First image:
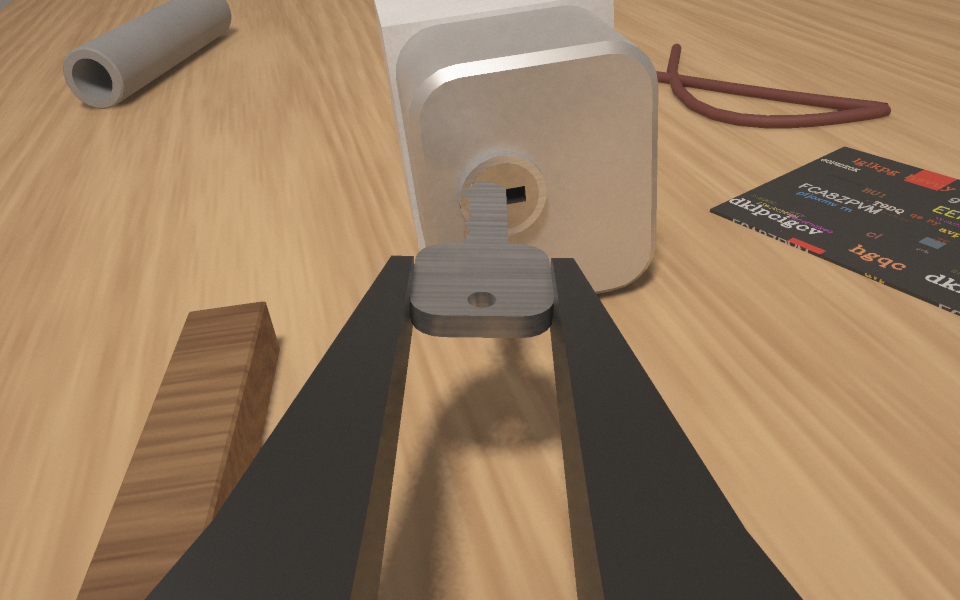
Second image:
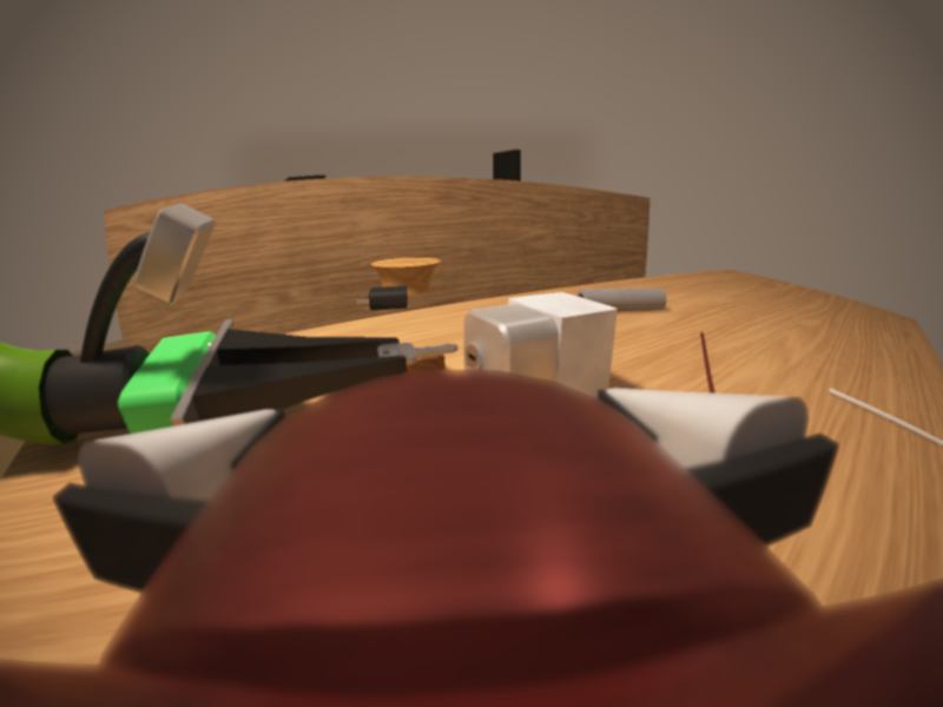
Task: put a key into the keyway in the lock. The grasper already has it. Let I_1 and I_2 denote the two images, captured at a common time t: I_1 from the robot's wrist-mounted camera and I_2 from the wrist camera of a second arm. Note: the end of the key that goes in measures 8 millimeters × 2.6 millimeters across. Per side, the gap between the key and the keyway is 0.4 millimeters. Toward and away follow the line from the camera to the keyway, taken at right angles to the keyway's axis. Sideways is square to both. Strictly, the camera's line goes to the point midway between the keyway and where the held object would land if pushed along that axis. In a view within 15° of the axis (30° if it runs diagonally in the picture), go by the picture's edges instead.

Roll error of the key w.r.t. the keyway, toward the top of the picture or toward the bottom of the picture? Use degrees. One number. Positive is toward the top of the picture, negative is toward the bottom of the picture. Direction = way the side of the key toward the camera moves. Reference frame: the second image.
-7

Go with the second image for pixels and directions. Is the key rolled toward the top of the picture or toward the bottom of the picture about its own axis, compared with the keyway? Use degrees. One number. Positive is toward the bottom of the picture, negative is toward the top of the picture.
7

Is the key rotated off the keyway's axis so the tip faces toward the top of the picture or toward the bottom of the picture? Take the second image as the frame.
Down

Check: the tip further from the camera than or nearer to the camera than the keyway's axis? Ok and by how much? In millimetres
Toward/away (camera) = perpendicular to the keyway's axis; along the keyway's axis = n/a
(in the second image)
Further, 2.0 mm

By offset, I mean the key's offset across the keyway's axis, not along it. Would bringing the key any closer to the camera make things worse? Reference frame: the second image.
No

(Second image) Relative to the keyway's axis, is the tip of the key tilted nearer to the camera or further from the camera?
Nearer
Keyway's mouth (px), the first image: (503, 197)
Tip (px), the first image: (483, 188)
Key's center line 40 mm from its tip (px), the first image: (481, 310)
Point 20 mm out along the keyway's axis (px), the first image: (525, 244)
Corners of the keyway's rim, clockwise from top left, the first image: (480, 193), (524, 185), (526, 201), (482, 208)
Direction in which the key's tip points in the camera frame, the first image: [0.01, -0.54, 0.84]
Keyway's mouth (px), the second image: (472, 357)
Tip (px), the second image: (457, 347)
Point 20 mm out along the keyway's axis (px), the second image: (439, 363)
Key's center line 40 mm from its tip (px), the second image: (386, 355)
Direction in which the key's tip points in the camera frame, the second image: [0.95, -0.12, 0.29]
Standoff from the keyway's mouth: 6.8 mm
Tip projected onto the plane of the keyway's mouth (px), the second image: (468, 345)
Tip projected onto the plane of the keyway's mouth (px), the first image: (477, 173)
